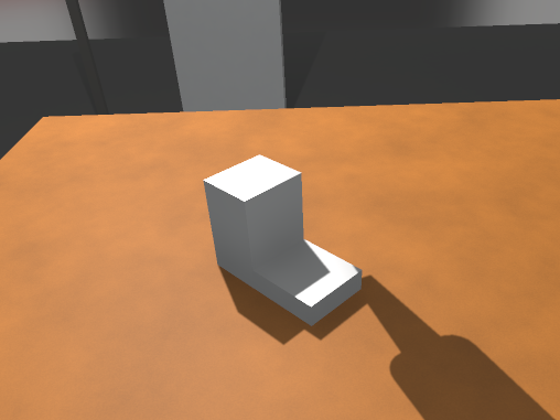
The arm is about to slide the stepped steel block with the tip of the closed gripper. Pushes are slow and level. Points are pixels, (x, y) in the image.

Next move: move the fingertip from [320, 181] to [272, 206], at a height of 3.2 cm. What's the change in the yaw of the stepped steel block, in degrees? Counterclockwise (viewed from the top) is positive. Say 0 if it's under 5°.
6
